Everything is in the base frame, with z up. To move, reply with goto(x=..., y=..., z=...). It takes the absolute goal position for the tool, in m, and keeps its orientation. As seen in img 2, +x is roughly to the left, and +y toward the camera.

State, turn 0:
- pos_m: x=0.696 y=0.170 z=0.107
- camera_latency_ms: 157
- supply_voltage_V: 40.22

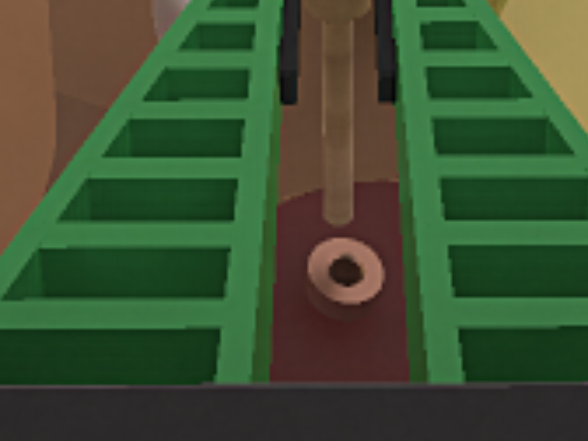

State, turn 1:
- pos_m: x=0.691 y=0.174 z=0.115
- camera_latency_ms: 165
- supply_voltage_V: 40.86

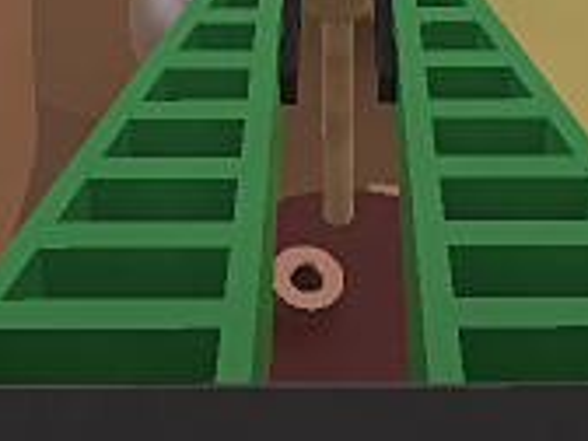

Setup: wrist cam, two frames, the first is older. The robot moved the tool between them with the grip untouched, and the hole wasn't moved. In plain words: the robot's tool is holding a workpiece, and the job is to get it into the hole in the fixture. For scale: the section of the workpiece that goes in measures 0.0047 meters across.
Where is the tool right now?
x=0.691 y=0.174 z=0.115
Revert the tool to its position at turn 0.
goto(x=0.696, y=0.170, z=0.107)
